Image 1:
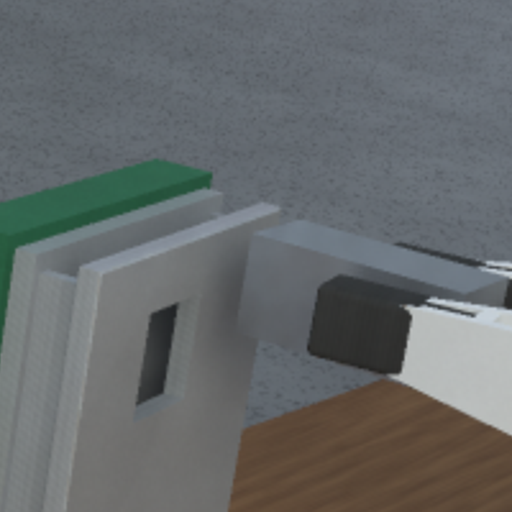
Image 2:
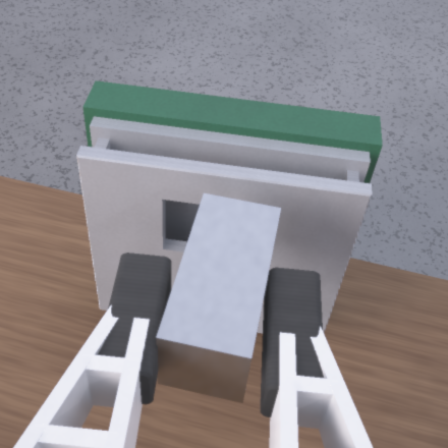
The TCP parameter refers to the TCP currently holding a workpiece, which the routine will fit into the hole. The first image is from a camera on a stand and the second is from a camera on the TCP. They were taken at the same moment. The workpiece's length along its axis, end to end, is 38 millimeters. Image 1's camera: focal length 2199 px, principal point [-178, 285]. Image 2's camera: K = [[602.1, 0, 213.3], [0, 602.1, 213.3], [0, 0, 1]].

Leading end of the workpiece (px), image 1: [268, 275]
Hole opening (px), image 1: [167, 357]
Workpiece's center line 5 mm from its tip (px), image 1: [294, 282]
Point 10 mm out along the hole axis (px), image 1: [220, 373]
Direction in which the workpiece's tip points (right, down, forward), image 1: [-0.77, -0.26, 0.58]
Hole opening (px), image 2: [199, 230]
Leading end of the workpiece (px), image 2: [238, 226]
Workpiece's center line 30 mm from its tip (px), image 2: [210, 336]
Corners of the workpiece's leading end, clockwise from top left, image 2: [203, 193], [281, 207], [271, 258], [200, 243]
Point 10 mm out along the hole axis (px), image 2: [193, 259]
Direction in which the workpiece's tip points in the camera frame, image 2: [0.21, -0.71, 0.68]
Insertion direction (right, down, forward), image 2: [0.14, -0.72, 0.68]
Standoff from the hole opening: 11 mm
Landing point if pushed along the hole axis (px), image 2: [243, 192]
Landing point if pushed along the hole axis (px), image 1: [208, 258]
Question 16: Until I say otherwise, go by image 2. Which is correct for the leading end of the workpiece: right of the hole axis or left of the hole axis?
Right
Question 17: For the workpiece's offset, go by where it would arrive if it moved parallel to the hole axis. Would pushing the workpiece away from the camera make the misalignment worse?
No
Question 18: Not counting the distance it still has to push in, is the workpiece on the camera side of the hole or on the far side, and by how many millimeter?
On the camera side, 17 mm.
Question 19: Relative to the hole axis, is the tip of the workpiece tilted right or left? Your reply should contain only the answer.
Right
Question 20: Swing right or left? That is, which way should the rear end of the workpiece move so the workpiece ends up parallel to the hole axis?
Right
